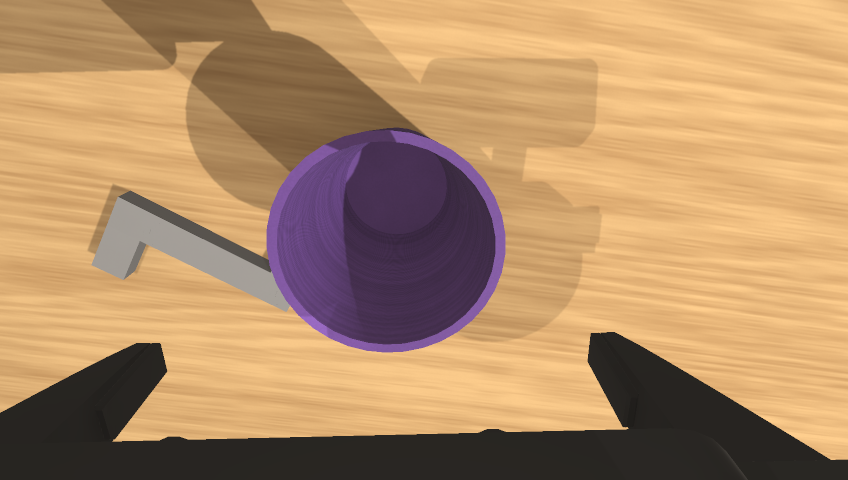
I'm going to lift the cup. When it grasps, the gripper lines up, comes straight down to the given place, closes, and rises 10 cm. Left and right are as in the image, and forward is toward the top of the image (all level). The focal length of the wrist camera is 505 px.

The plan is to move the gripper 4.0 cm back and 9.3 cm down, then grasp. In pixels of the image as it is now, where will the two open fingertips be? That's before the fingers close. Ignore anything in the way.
[288, 308] and [504, 303]

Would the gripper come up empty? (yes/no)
yes
